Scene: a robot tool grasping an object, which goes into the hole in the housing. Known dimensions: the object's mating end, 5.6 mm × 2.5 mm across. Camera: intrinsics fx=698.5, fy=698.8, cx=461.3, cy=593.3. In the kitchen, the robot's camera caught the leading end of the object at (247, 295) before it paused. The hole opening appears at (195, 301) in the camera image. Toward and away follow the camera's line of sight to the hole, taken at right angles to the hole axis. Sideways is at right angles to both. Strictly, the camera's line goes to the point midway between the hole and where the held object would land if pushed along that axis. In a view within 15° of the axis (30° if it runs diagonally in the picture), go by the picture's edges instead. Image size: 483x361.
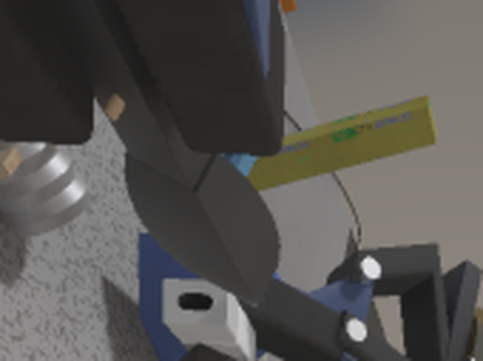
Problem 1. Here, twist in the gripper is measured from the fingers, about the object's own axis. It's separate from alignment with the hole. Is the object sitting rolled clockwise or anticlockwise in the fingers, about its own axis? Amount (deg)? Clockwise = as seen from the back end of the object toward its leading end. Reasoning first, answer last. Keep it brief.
Across its leading end, its midline runs from (244, 301) to (251, 289)
Square in the fingers, that would run from (247, 302) to (247, 288)
So it's rolled about 27° clockwise
So: 27° clockwise
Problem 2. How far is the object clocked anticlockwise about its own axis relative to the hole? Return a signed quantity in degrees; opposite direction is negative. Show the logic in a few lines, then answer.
Across its leading end, its midline runs from (244, 301) to (251, 289)
Matched to the hole, that would run from (247, 302) to (247, 288)
So it's rolled about 27° clockwise
So: -27
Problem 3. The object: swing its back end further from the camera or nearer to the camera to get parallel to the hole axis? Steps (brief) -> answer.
Leading end at (247, 295)
50 mm back along its center line: (147, 105)
If it were straight, that would be at (134, 80)
The difference has a component of 27.2 px nearer to the camera
At about 9.36 px/mm, that's 27.2 / 9.36 = 2.9 mm
Its back end leans asin(2.9 / 50) = 3° that way, so its leading end points further from the camera
So: Further
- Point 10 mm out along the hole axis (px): (175, 274)
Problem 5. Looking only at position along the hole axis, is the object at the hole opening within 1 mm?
Yes
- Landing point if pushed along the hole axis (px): (248, 296)
